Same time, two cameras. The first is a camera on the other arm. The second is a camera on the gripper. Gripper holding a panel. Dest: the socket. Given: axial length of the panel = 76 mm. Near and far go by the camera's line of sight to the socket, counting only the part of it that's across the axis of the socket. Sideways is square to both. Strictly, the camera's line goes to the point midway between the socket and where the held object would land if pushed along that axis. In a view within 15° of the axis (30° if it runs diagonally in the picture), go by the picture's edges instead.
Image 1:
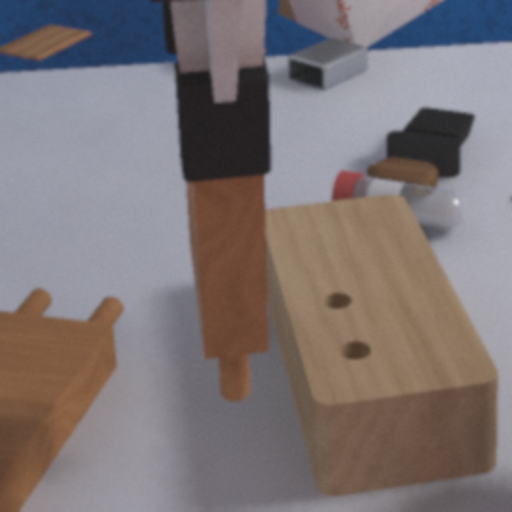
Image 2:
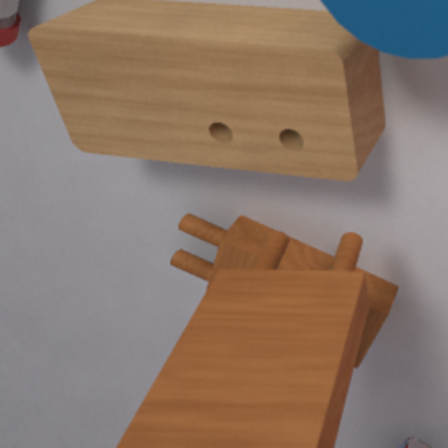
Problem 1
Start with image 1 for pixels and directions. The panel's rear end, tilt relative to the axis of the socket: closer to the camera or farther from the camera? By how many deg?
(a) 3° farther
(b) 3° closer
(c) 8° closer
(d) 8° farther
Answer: c
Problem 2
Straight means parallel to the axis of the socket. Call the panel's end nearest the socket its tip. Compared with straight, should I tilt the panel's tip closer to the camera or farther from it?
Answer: Closer to the camera.
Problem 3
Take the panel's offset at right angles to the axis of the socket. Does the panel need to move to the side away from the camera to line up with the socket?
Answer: Yes
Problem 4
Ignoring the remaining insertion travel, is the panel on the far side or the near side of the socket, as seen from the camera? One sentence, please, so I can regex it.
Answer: It is on the near side.
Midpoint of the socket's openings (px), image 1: (346, 324)
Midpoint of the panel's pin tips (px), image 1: (229, 357)
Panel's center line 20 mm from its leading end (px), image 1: (226, 279)
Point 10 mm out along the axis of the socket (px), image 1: (344, 284)
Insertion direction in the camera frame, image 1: [0.04, 0.94, 0.33]
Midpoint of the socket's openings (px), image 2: (255, 136)
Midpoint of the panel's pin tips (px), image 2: (315, 238)
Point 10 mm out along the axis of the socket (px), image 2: (233, 159)
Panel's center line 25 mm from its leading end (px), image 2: (282, 319)
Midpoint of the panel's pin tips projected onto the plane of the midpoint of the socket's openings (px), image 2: (325, 222)
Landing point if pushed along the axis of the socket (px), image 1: (231, 383)
